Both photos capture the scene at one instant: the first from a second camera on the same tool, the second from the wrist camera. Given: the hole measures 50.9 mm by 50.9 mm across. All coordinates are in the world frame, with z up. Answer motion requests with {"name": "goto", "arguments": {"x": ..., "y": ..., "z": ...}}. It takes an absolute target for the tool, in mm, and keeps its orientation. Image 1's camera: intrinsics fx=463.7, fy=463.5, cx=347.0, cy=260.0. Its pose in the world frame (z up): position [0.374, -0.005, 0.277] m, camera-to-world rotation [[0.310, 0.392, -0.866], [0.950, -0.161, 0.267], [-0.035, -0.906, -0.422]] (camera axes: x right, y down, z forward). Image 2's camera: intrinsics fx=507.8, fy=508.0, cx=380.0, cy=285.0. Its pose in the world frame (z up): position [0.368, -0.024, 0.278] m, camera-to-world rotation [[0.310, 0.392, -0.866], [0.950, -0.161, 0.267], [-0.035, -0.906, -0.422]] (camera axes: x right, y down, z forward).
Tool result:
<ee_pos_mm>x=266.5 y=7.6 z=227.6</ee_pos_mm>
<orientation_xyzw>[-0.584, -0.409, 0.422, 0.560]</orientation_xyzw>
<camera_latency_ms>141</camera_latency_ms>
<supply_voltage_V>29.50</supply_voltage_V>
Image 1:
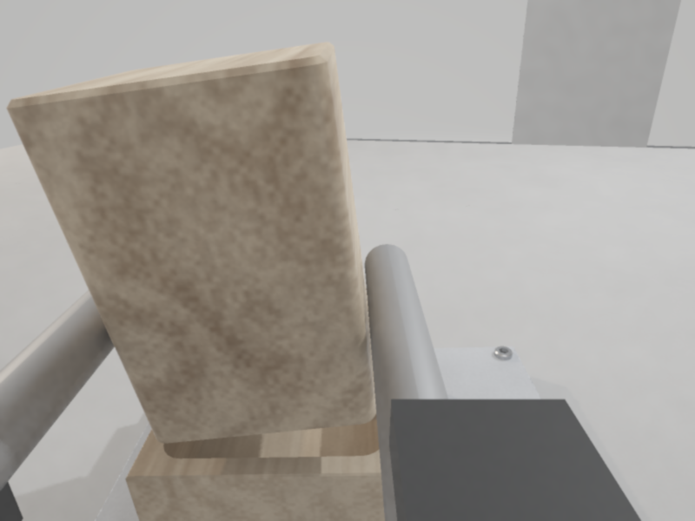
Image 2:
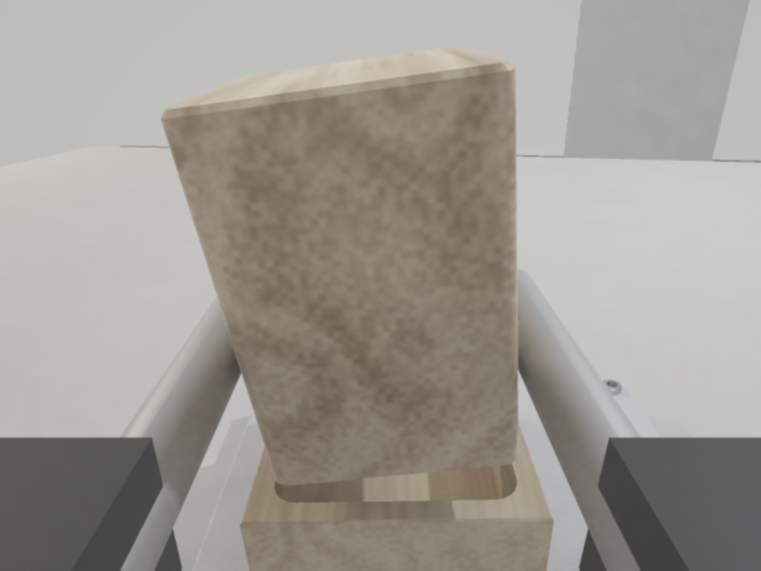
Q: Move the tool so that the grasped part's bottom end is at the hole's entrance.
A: {"name": "goto", "arguments": {"x": 260.8, "y": 9.6, "z": 216.6}}
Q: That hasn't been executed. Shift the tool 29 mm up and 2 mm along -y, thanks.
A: {"name": "goto", "arguments": {"x": 266.5, "y": 5.6, "z": 256.6}}
